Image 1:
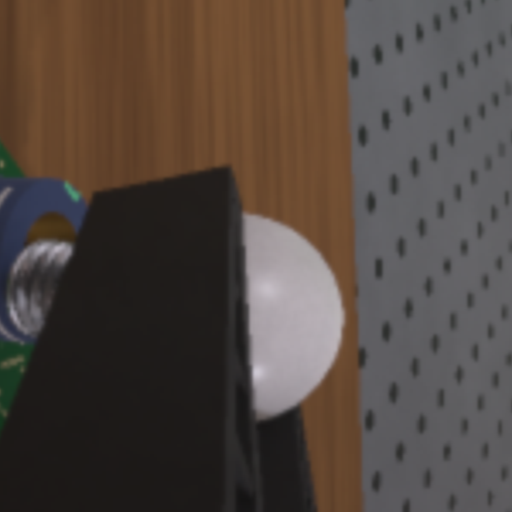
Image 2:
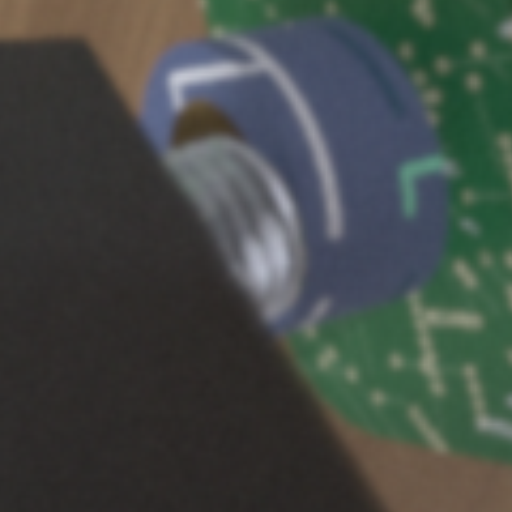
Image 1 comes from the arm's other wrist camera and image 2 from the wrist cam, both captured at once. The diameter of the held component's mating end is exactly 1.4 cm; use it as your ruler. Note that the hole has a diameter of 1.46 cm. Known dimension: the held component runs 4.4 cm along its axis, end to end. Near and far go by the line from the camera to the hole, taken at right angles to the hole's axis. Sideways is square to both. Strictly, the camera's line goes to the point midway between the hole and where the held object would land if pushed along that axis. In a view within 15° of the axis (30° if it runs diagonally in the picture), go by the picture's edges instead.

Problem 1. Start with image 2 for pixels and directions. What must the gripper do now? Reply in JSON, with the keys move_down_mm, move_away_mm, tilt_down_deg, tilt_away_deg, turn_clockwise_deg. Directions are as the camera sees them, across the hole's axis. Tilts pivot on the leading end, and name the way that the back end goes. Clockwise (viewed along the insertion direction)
{"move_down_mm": -3.4, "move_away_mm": 6.0, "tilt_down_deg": -3, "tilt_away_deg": 7, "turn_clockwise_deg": 0}
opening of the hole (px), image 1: (52, 261)
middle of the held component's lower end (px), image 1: (38, 288)
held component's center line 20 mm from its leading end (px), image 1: (160, 308)
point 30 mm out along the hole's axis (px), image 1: (249, 269)
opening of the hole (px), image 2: (215, 186)
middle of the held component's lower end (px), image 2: (246, 224)
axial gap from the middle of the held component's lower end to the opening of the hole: 2 mm
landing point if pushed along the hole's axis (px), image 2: (265, 219)
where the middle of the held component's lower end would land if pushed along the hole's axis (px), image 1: (26, 287)
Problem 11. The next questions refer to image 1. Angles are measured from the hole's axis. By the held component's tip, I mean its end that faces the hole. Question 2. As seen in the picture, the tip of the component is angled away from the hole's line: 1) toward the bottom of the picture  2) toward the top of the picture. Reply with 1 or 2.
2
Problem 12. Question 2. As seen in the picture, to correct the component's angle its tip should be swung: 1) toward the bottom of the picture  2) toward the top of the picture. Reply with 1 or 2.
1
